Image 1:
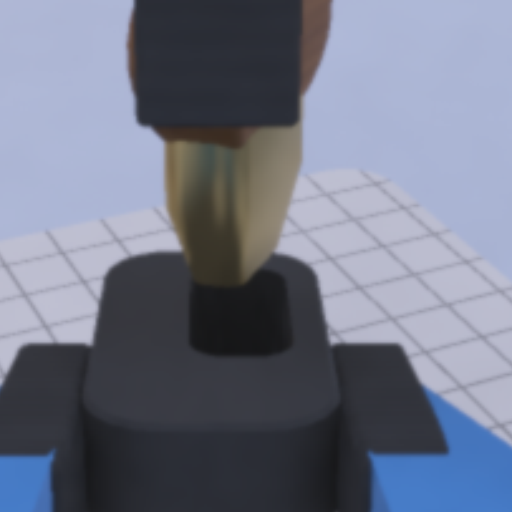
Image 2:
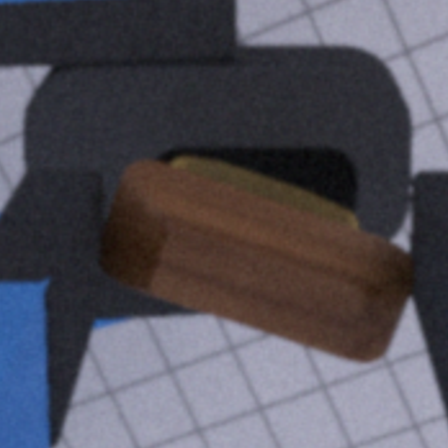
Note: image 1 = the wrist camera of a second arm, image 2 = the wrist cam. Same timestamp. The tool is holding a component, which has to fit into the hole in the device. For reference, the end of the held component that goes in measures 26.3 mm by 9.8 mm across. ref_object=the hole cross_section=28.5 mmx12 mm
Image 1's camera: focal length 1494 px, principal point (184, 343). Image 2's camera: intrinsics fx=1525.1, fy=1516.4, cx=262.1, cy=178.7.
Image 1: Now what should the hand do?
Turn the component 20 degrees anticlockwise, as seen from its tail end. Then guide it straight in.

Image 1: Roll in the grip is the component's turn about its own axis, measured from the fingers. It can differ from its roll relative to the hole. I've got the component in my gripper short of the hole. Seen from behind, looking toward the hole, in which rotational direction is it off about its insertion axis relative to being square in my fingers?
Clockwise

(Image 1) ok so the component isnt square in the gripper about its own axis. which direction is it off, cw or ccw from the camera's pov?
cw

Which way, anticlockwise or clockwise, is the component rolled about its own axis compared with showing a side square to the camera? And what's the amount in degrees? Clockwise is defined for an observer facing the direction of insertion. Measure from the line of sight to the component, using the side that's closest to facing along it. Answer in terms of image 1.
19 degrees clockwise

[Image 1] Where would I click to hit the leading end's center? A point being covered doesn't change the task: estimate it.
(236, 261)

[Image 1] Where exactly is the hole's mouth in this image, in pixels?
(239, 309)

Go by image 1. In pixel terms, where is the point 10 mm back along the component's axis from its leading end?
(236, 180)

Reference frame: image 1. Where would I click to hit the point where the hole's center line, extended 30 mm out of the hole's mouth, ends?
(240, 58)

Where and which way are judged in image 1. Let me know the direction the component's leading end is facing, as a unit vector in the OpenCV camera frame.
[0.01, 0.92, 0.39]

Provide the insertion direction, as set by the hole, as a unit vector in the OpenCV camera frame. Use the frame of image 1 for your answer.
[0.01, 0.92, 0.39]

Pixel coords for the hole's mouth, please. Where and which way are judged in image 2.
(253, 189)

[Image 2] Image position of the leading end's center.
(257, 198)

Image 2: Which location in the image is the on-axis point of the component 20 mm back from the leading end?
(257, 241)

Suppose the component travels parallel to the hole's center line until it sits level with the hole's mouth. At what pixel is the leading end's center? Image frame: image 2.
(256, 186)

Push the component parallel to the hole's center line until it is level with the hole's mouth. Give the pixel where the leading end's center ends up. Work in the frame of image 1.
(236, 307)
